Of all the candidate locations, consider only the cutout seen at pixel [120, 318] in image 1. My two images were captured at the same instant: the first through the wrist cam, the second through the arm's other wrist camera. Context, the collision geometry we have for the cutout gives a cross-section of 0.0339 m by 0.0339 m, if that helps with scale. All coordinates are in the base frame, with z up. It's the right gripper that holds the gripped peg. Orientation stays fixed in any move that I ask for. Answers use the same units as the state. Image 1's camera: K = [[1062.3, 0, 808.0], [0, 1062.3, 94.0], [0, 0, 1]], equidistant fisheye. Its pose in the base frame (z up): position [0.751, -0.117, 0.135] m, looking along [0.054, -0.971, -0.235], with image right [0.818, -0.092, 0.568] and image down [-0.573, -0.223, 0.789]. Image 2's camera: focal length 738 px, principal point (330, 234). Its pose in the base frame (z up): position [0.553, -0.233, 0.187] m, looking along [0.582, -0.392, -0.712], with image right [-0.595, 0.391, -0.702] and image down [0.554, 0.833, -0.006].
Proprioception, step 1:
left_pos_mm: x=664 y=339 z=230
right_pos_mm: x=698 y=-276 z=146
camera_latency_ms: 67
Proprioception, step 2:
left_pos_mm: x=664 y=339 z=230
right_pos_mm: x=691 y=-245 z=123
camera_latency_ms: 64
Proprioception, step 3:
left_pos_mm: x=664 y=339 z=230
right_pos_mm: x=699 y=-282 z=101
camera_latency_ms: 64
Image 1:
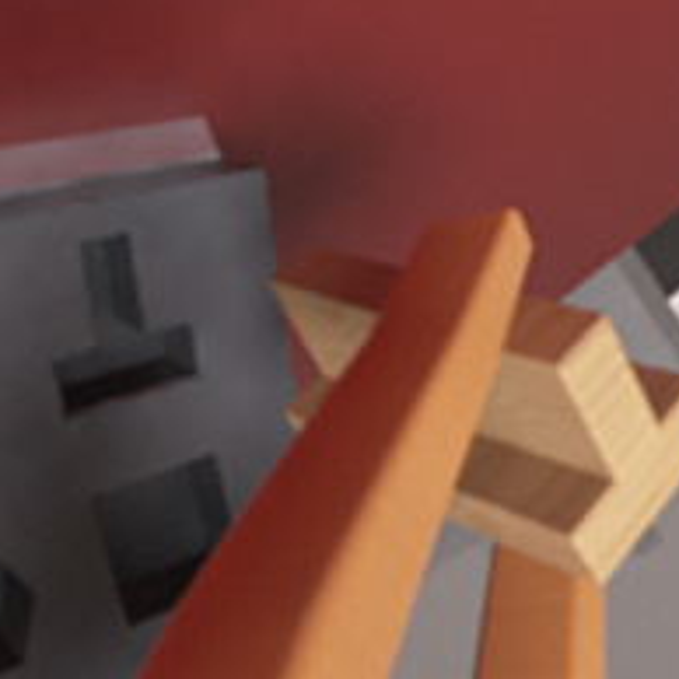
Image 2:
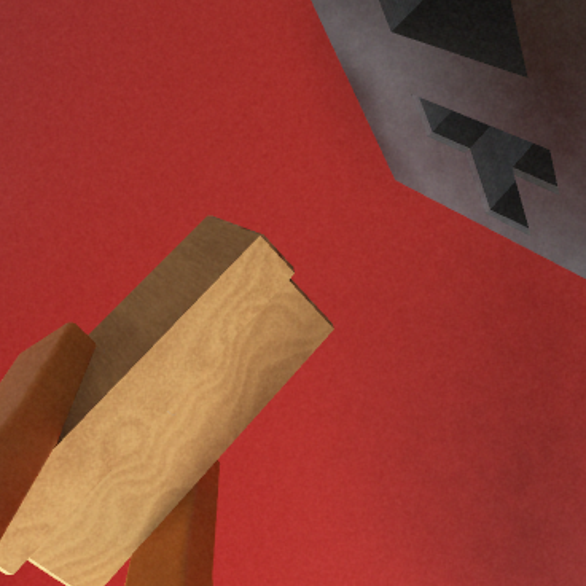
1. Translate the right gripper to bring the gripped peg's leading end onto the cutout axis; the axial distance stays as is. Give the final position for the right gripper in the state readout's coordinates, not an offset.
x=686 y=-261 z=101
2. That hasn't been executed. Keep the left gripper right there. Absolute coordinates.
x=664 y=339 z=230
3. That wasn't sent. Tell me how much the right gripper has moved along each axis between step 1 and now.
x=1 y=-6 z=-45
